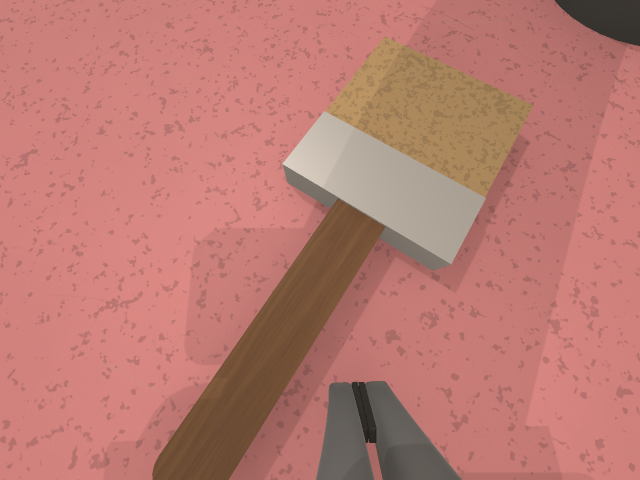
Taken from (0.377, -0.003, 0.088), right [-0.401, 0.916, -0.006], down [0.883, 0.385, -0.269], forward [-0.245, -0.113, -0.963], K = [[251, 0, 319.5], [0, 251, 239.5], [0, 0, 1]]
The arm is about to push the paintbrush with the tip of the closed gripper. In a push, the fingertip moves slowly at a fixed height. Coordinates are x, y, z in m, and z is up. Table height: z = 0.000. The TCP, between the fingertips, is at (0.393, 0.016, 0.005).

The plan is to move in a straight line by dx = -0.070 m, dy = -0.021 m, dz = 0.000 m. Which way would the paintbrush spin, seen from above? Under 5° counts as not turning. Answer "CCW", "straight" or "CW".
straight

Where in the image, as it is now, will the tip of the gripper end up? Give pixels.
(373, 170)

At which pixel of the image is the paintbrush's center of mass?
(371, 198)

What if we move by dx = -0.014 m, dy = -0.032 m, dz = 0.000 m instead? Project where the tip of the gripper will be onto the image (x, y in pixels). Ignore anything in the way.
(281, 296)

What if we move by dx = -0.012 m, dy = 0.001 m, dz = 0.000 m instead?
(375, 349)
